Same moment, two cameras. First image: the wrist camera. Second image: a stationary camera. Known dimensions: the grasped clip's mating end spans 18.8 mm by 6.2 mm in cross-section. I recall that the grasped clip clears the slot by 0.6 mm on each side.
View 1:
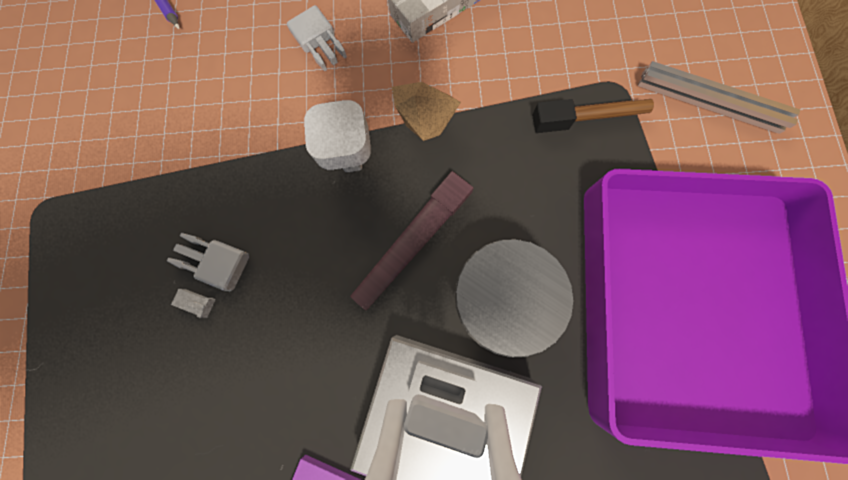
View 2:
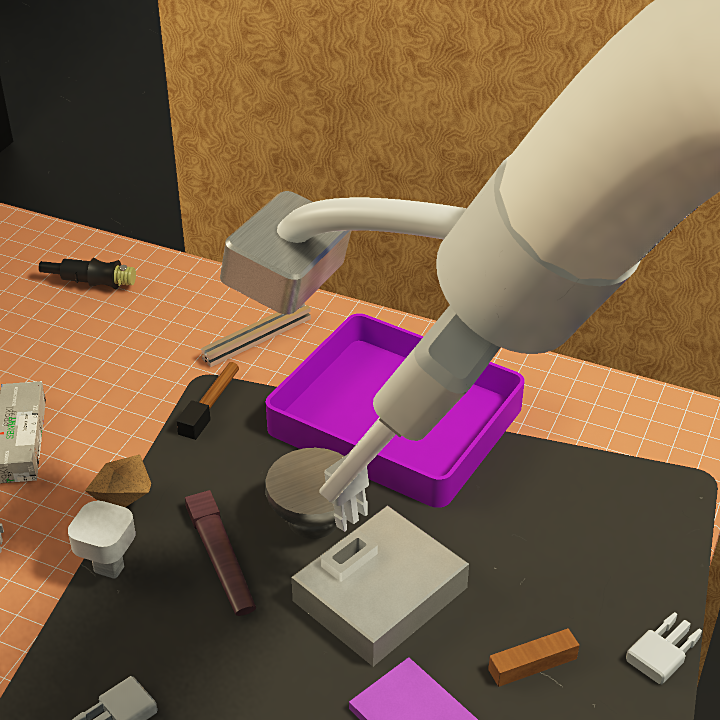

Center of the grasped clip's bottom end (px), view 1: (440, 410)
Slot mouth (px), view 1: (442, 389)
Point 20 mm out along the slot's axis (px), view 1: (442, 400)
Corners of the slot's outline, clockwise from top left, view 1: (423, 374), (466, 388), (462, 405), (418, 391)
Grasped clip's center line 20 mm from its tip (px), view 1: (443, 418)
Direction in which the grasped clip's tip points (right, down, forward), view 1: [0.00, 0.32, 0.95]
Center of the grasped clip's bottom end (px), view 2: (352, 520)
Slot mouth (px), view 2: (349, 550)
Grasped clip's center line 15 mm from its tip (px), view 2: (349, 498)
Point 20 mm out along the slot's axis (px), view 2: (349, 525)
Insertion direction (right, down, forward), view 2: [0.00, 0.77, 0.64]
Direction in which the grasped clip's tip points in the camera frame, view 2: [0.09, 0.82, 0.57]
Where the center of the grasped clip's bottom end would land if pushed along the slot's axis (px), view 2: (352, 553)
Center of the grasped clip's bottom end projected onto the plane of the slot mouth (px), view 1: (440, 395)
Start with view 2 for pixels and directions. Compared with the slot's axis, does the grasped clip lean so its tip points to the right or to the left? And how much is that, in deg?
5.1° right
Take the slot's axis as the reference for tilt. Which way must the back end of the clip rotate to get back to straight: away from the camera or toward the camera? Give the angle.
Toward the camera, 5.3°
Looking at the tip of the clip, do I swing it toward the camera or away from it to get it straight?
Away
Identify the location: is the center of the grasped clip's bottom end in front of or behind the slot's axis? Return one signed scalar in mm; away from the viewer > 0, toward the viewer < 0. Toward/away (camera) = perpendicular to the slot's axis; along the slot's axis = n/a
-1.8
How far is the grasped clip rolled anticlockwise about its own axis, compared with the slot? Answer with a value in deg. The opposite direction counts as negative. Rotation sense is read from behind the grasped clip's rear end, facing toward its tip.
-0.2
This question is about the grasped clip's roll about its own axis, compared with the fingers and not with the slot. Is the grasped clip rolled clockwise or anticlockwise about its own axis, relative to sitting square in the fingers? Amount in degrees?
14.9° clockwise
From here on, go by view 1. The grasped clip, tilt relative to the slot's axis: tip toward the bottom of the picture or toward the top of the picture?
Down
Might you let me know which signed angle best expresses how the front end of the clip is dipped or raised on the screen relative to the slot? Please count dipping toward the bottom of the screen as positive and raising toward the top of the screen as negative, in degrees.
+7.1°
